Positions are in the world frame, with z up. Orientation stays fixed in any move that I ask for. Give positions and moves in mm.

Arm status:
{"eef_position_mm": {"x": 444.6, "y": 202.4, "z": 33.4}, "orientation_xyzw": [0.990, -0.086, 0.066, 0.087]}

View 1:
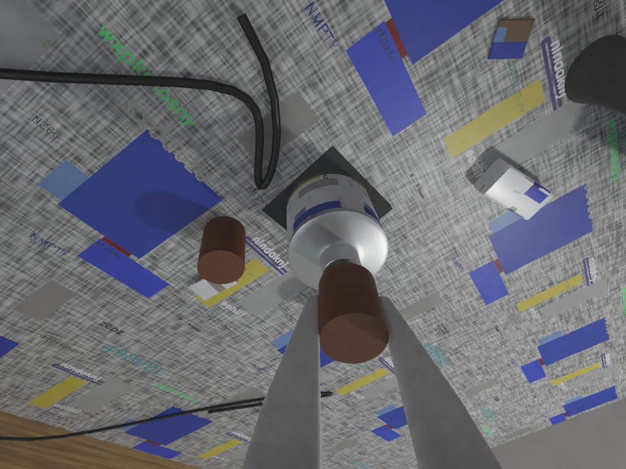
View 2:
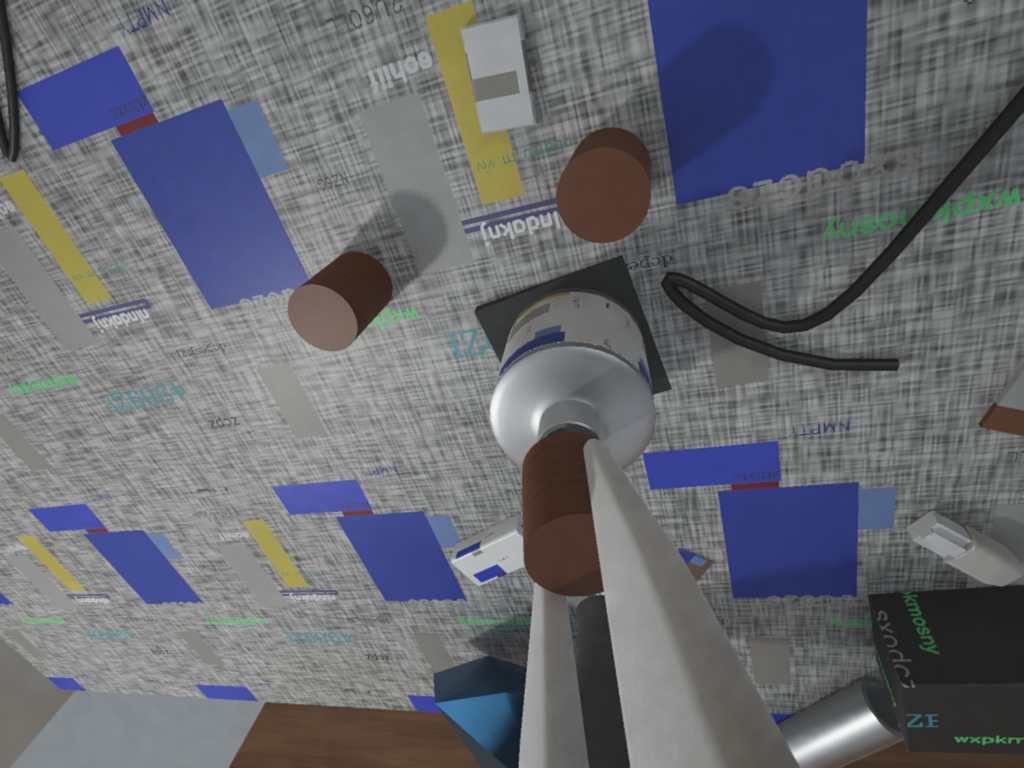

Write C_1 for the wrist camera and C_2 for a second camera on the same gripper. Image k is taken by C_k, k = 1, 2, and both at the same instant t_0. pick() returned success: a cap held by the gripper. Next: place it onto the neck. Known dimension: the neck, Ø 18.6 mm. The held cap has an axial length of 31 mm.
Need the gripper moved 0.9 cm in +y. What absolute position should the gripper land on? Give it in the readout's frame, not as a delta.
{"x": 444.6, "y": 211.4, "z": 33.4}
